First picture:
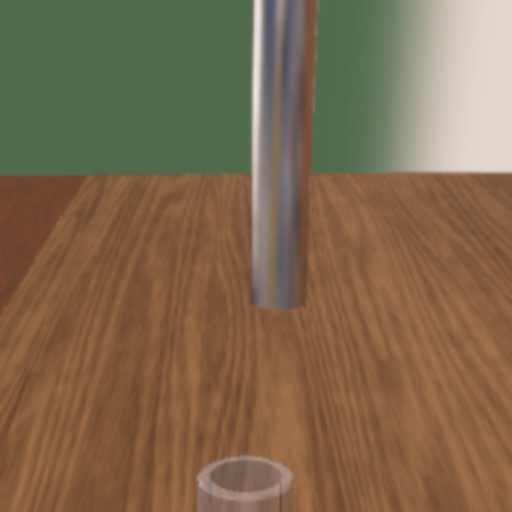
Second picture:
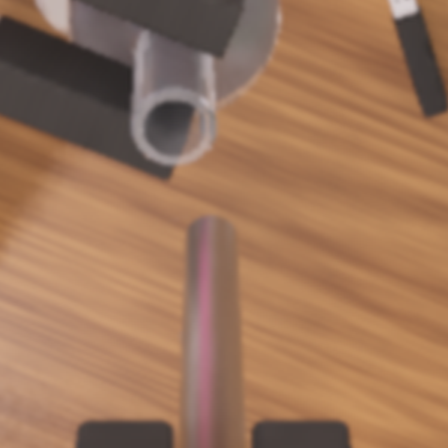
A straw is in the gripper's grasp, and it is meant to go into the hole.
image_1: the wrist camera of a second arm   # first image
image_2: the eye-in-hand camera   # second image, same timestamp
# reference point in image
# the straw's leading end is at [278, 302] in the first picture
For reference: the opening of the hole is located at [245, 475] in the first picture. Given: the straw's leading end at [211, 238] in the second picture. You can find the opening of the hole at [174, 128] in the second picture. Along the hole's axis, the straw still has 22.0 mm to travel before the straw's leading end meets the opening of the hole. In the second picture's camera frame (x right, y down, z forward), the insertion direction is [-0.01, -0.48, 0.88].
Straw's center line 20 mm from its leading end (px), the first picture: [282, 145]
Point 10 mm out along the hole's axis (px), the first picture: [245, 405]
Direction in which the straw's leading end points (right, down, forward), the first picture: [-0.01, 0.93, 0.37]
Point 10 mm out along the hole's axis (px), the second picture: [174, 157]
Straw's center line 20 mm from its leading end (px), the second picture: [211, 319]
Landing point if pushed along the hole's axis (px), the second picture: [207, 166]
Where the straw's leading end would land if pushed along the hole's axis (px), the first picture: [275, 453]
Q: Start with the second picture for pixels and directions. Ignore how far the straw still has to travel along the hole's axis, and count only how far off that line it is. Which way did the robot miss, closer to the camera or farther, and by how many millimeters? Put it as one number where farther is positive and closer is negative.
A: +7 mm
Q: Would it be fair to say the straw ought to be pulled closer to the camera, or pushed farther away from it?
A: pulled
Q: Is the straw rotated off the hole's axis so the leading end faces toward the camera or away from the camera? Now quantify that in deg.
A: 0 deg
